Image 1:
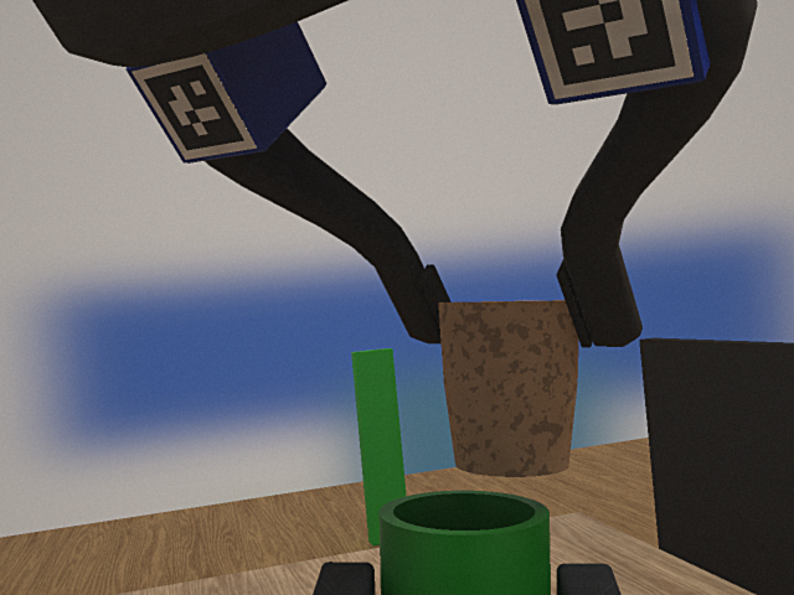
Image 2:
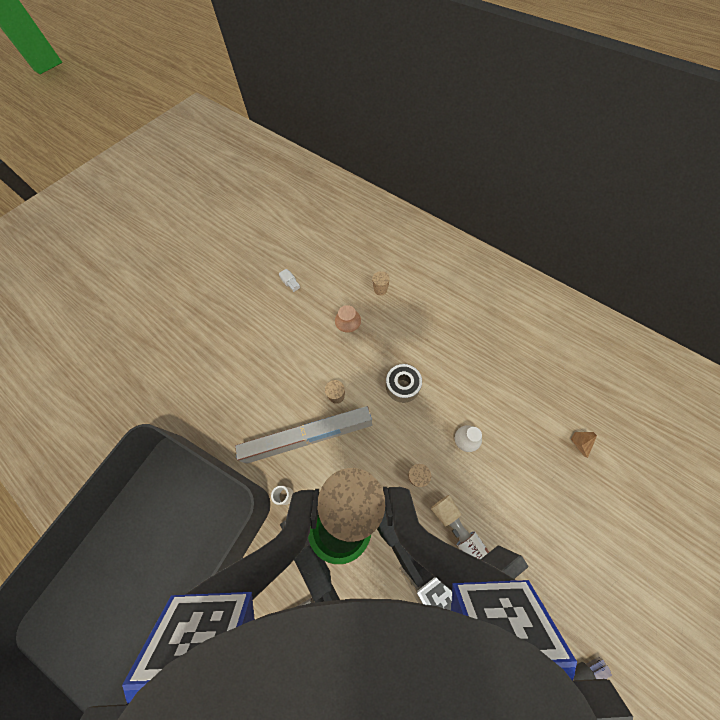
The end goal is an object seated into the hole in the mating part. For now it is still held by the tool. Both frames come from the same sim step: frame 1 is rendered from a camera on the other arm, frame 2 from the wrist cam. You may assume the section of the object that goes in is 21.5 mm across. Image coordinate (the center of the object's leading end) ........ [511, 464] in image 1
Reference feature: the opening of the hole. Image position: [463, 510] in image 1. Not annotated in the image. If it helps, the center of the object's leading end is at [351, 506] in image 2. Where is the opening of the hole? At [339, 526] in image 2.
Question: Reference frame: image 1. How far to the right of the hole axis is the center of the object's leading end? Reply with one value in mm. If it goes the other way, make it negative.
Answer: 8

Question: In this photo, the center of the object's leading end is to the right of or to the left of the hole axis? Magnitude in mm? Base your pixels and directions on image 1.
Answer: 8 mm right

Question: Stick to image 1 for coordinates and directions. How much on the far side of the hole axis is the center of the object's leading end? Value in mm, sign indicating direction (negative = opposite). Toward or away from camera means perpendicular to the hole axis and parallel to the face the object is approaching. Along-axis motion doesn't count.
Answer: 4

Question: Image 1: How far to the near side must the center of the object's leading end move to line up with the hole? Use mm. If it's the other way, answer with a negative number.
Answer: 4
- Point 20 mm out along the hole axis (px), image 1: [461, 384]
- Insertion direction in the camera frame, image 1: [0.02, 1.00, 0.00]
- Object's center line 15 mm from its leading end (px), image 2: [351, 504]
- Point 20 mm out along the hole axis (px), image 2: [337, 527]
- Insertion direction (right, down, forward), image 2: [-0.02, 0.44, 0.90]
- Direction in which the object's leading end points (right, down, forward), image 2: [-0.02, 0.44, 0.90]
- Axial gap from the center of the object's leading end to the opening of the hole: 6 mm
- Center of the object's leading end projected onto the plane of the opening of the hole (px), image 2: [351, 507]
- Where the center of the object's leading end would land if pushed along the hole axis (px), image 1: [512, 504]
